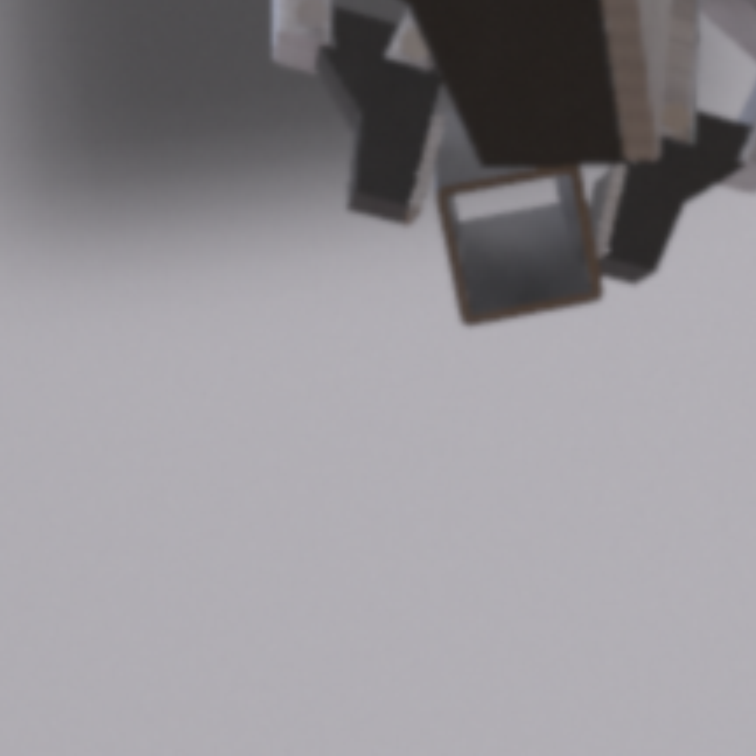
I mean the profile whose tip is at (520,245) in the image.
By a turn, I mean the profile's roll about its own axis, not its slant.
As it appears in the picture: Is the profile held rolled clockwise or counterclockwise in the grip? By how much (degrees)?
26° counterclockwise

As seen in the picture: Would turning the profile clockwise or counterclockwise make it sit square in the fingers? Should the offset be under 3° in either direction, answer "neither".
Clockwise

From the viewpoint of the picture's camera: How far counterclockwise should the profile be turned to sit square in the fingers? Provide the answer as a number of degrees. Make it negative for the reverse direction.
-26
